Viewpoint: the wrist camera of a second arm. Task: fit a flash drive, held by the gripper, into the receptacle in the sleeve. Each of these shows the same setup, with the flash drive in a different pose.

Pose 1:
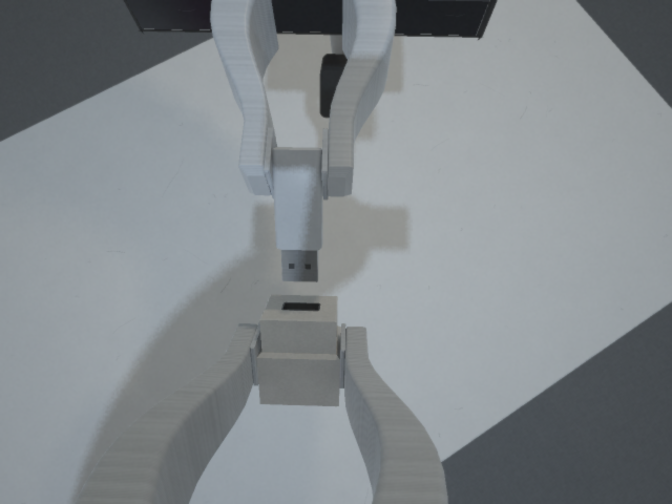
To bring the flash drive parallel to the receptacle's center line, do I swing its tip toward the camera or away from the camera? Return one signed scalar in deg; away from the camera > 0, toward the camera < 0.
0

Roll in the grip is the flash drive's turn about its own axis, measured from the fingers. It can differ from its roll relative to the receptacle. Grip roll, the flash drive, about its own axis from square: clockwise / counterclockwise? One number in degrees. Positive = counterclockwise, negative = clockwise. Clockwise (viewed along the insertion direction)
-1

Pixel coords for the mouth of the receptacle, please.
[301, 306]

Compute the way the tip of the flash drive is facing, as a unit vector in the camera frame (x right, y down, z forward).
[-0.02, 0.93, 0.36]

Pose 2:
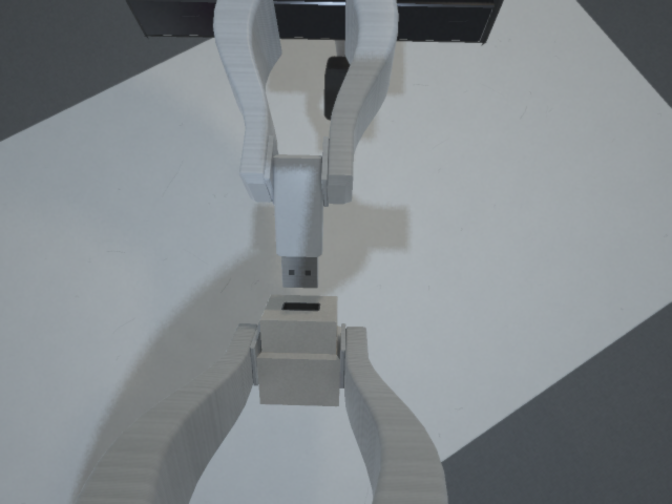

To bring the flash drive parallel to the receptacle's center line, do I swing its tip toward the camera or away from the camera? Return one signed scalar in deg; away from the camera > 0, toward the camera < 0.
0

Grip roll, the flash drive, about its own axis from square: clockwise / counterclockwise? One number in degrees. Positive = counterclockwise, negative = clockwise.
0

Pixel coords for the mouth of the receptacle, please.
[301, 306]

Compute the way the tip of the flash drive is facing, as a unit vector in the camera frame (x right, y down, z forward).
[-0.02, 0.93, 0.36]

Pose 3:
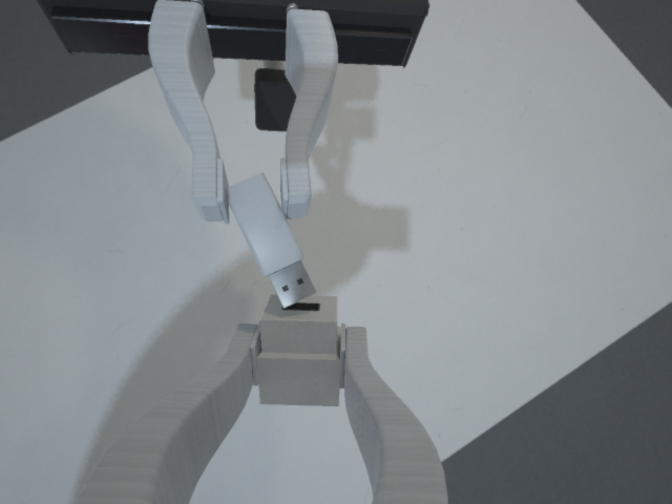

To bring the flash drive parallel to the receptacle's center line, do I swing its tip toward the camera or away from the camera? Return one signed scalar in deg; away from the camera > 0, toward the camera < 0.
23

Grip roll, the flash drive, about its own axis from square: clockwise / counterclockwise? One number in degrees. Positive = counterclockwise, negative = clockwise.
-5

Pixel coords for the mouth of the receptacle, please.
[301, 306]

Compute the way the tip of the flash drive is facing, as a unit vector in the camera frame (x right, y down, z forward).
[0.43, 0.90, 0.02]

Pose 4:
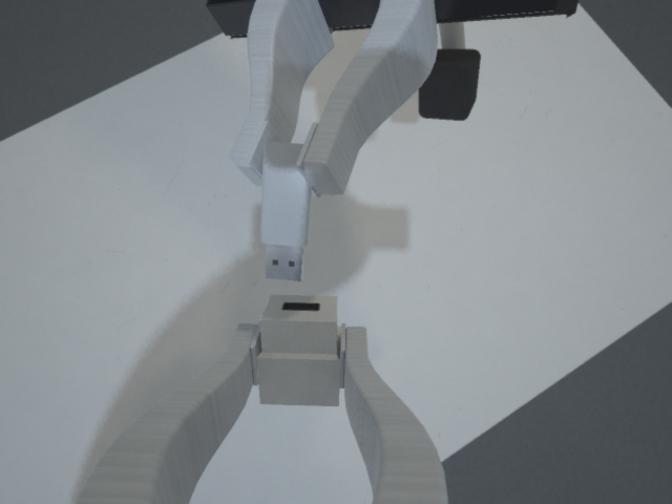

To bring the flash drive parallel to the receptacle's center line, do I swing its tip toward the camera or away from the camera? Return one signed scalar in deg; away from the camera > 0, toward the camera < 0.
5

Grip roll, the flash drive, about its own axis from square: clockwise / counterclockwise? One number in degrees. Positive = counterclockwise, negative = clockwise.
23

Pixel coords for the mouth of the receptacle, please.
[301, 306]

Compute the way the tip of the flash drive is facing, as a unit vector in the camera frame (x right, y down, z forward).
[-0.08, 0.96, 0.26]

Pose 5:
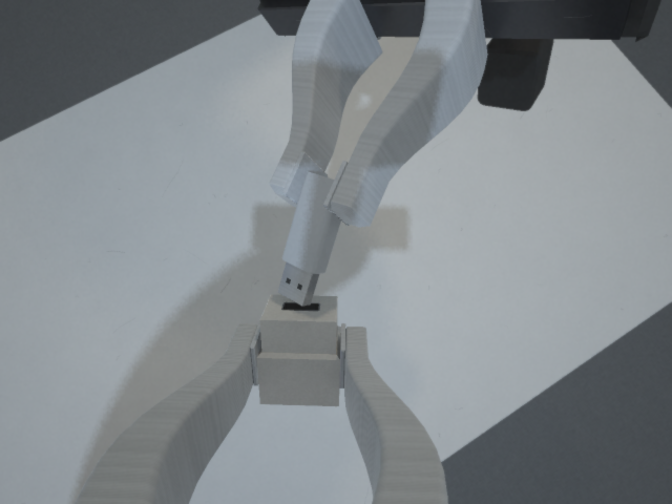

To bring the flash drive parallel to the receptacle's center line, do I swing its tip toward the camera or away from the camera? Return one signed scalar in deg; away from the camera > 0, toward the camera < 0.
9

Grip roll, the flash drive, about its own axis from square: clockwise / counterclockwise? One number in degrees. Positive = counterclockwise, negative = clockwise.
-1

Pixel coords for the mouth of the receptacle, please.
[301, 306]

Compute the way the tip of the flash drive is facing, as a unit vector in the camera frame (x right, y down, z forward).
[-0.29, 0.94, 0.17]

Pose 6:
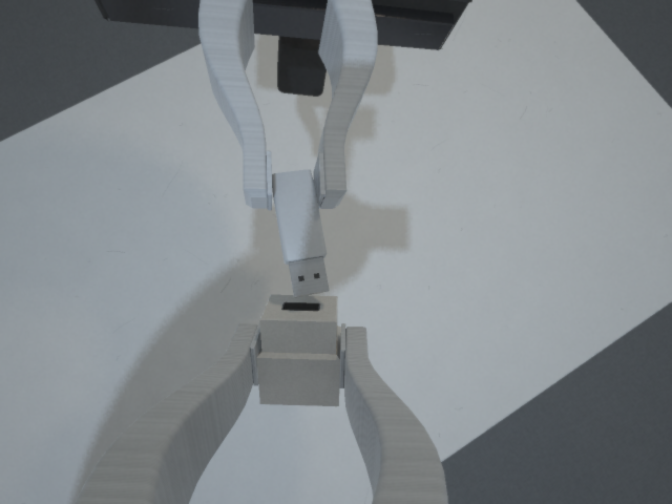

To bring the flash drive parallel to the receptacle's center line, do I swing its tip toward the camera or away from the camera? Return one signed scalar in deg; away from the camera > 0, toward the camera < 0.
31

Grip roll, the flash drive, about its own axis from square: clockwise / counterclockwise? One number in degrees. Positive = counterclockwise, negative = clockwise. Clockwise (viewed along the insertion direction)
-3

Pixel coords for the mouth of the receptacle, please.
[301, 306]

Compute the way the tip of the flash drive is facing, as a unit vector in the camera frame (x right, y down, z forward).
[0.18, 0.97, -0.14]

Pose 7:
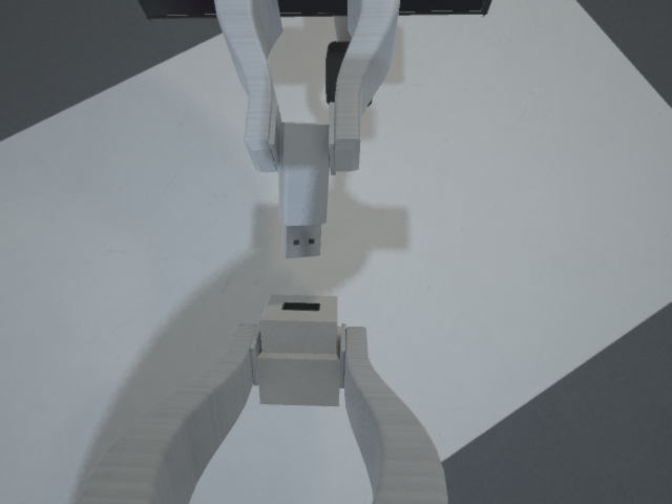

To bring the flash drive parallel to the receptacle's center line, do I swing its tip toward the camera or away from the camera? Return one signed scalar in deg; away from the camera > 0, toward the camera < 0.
-1

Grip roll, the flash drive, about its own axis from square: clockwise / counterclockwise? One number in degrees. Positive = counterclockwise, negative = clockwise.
22

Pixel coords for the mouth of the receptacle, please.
[301, 306]

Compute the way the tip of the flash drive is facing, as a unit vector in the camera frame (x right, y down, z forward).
[-0.06, 0.93, 0.37]

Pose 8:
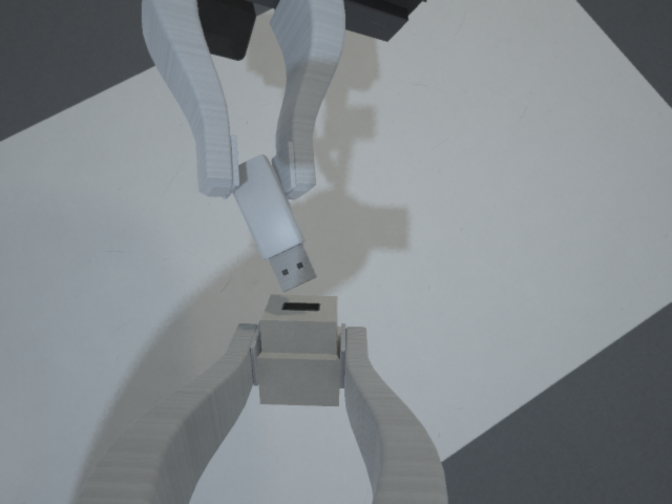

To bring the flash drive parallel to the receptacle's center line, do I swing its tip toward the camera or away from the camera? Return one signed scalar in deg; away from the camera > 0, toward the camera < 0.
24

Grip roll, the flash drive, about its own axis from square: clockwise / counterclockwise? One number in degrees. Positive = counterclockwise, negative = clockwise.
-35

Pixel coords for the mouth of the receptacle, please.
[301, 306]

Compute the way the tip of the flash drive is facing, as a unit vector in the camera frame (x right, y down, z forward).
[0.42, 0.91, 0.00]
